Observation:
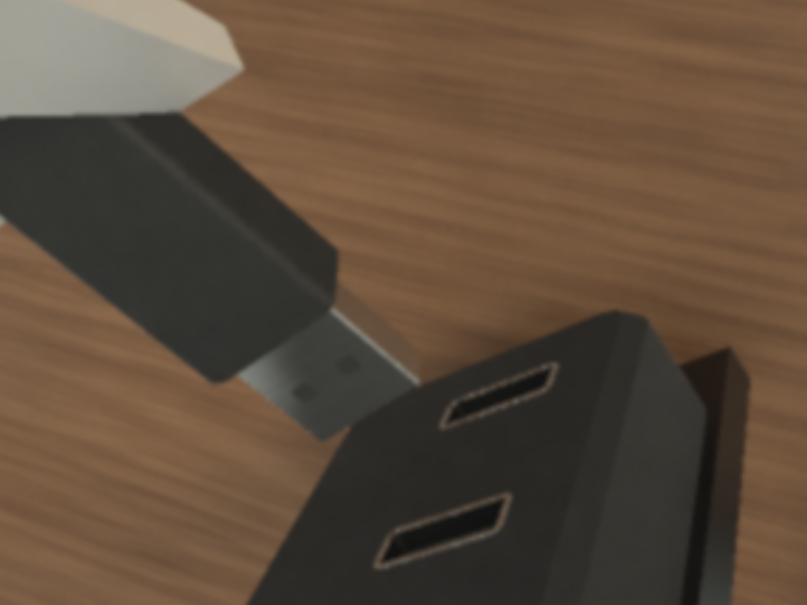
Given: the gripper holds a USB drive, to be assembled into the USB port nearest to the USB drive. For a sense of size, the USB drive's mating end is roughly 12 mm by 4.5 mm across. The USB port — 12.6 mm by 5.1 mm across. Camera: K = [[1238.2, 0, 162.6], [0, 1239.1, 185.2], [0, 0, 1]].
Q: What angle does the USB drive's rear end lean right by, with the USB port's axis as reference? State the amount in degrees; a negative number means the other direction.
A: -14.9

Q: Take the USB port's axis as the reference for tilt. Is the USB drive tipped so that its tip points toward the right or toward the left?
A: Its tip points toward the right.

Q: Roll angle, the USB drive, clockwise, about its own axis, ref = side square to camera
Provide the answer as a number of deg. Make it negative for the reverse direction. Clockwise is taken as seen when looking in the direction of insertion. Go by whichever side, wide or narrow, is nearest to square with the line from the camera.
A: 34.2

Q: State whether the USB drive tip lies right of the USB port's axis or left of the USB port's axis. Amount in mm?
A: 1.4 mm right

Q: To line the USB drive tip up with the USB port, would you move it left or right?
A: left

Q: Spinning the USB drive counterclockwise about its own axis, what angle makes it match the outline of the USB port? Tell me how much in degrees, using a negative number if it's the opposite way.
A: -4.6

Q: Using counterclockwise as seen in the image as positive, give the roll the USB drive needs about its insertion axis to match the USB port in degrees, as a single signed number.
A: -4.6

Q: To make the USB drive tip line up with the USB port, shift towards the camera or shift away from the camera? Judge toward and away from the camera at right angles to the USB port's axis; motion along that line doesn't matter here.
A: towards

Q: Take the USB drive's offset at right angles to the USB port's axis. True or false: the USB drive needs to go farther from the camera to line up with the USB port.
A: False

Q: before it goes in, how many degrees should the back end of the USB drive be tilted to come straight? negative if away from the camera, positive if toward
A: -13.0°
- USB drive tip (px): (371, 398)
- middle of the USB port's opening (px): (441, 531)
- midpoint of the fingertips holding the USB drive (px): (105, 136)
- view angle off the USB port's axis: 65.8°
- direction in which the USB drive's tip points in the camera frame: [0.73, 0.62, 0.28]
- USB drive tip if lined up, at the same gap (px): (362, 413)
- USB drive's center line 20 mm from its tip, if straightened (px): (250, 216)
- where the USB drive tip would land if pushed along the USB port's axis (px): (448, 514)
